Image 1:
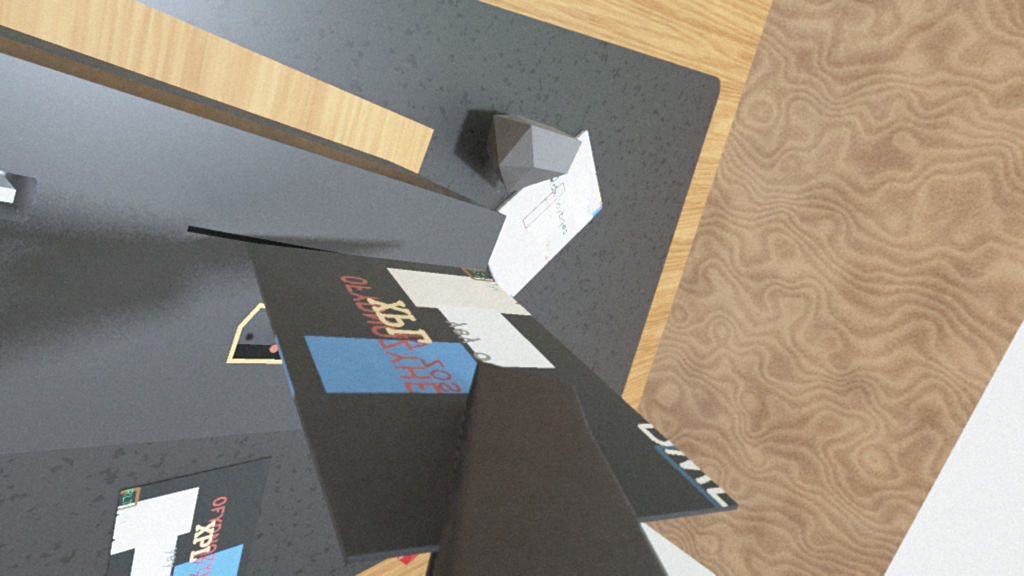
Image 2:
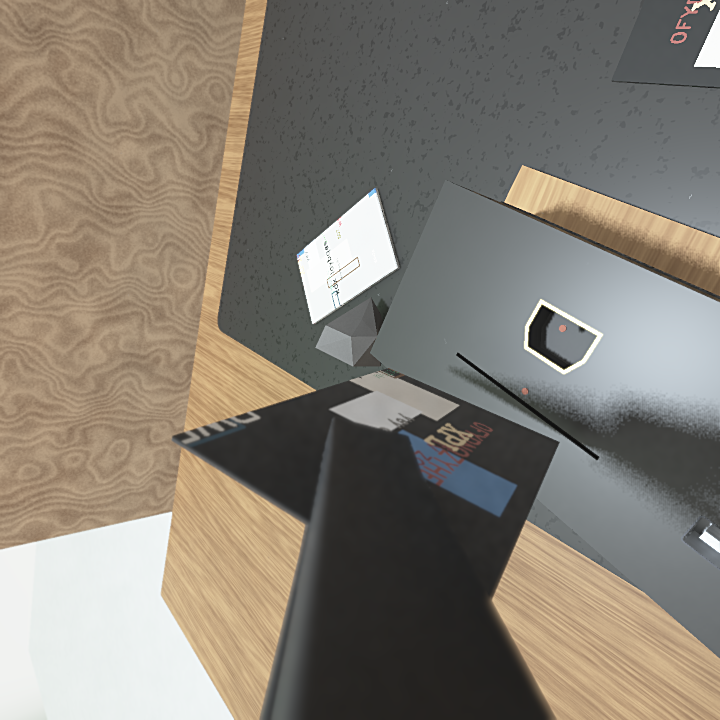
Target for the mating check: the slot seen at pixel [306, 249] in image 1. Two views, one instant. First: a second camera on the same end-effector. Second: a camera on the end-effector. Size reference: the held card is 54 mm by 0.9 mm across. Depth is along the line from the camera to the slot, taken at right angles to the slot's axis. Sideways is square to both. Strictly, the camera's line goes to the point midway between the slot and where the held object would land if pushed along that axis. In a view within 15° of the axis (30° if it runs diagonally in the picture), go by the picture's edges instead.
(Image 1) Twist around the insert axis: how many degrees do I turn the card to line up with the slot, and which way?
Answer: 9°, clockwise
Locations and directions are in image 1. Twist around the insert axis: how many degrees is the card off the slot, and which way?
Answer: 9°, counterclockwise
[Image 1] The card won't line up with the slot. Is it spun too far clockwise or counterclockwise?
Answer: It's spun 9° too far counterclockwise.
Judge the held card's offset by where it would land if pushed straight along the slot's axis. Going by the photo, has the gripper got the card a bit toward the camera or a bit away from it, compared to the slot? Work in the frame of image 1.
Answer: A bit away from the camera, 4.9 mm.
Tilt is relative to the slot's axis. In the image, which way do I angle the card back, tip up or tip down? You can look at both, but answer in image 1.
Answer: Tip down
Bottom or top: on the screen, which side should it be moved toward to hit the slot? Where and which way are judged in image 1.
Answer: bottom
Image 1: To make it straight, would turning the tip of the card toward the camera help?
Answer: Yes
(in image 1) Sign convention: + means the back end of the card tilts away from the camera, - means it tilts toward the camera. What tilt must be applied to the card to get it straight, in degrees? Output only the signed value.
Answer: +17
